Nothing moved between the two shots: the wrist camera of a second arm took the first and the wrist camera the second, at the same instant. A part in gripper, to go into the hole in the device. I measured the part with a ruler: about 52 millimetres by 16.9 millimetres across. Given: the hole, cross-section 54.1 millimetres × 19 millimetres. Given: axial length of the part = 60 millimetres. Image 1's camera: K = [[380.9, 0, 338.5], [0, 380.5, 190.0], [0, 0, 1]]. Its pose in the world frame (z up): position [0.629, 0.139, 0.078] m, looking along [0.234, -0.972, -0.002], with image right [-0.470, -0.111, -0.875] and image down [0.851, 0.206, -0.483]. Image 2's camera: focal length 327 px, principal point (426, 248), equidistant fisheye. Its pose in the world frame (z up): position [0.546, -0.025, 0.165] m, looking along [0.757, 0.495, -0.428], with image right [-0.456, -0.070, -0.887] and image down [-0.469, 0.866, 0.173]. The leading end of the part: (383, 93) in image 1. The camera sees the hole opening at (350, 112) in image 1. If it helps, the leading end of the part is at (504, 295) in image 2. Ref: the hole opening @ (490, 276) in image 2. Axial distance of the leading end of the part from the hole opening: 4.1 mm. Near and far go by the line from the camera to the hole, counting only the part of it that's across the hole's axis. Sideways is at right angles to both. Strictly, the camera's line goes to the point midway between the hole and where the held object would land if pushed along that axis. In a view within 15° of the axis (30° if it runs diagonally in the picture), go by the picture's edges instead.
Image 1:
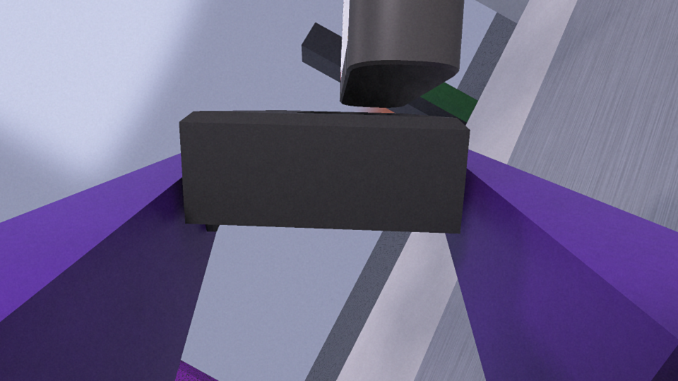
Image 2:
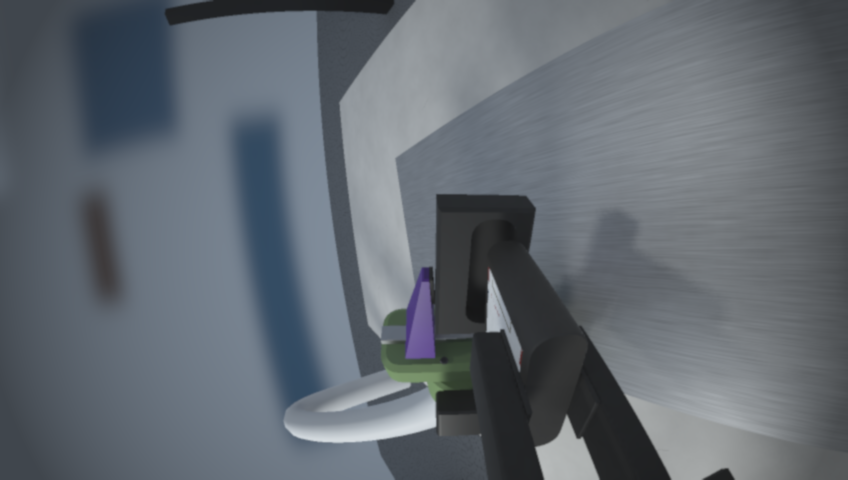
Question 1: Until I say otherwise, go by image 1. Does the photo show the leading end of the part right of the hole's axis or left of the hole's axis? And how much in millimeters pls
6.8 mm right
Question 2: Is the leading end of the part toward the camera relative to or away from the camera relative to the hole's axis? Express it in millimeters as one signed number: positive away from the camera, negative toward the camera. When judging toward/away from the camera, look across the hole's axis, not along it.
-7.0
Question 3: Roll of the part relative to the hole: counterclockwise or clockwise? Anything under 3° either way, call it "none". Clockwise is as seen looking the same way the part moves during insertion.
Counterclockwise
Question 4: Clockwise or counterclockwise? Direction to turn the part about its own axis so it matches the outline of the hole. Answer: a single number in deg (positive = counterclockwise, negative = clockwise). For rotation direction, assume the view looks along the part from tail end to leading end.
-4
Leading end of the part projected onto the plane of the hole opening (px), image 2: (502, 289)
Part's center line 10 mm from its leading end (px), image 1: (386, 42)
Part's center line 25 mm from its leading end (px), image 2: (519, 330)
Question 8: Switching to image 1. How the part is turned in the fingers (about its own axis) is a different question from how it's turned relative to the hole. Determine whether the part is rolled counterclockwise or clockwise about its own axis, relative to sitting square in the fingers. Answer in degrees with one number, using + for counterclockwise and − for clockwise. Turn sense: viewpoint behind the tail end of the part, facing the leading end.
+4
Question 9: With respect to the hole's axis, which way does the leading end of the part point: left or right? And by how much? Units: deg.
0°
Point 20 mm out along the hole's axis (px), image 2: (498, 306)
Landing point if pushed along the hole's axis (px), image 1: (382, 114)
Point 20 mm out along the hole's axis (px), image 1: (353, 17)
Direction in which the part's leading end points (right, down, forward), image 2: [-0.02, -0.40, 0.92]
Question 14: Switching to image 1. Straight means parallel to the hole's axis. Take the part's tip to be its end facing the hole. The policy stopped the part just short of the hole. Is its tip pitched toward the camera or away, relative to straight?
Its tip is pitched toward the camera.
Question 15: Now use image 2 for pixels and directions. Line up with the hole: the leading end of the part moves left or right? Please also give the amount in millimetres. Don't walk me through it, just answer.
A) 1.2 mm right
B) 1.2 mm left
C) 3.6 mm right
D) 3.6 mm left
D
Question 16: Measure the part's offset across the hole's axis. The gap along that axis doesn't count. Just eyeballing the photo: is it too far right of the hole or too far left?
It's too far right.
